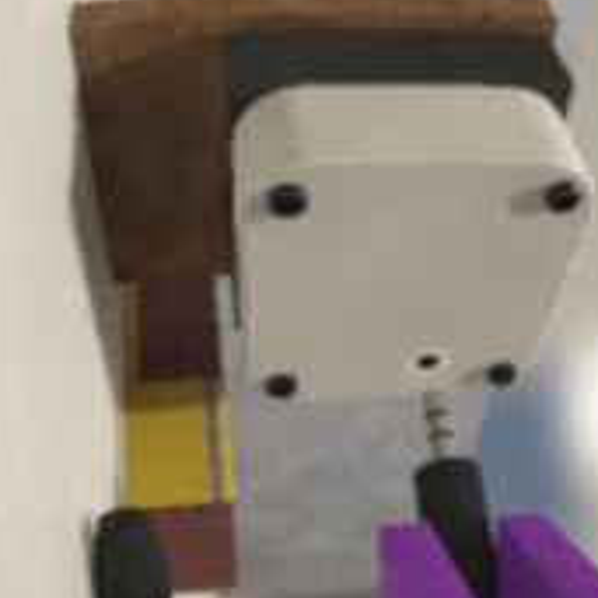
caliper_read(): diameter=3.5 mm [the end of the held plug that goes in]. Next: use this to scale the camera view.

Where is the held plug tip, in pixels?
(432, 392)
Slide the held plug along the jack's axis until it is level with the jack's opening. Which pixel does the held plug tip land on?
(424, 360)
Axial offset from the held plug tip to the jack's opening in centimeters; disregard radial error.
0.6 cm
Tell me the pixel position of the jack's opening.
(427, 361)
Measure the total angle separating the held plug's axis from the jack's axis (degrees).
2°
